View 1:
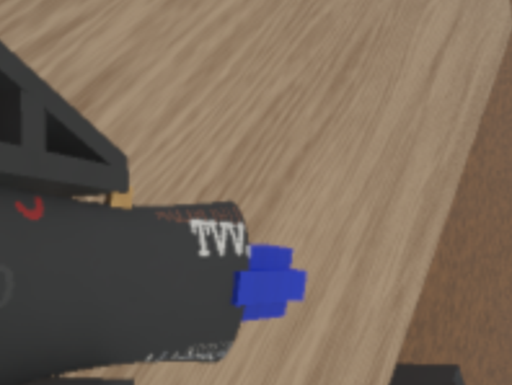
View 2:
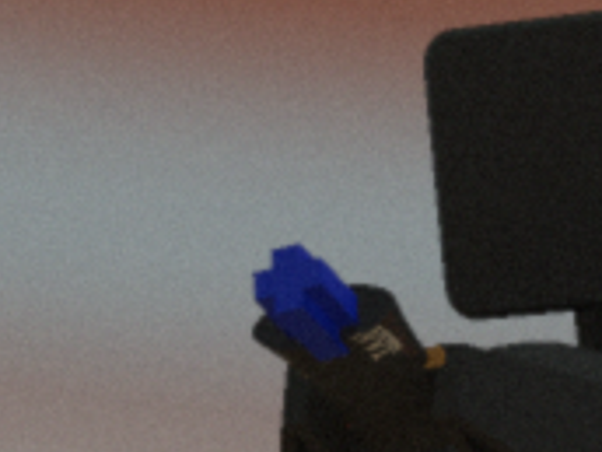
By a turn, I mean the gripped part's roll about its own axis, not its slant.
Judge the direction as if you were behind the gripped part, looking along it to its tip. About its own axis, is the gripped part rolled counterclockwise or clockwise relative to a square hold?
Clockwise

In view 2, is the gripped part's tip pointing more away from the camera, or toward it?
Toward
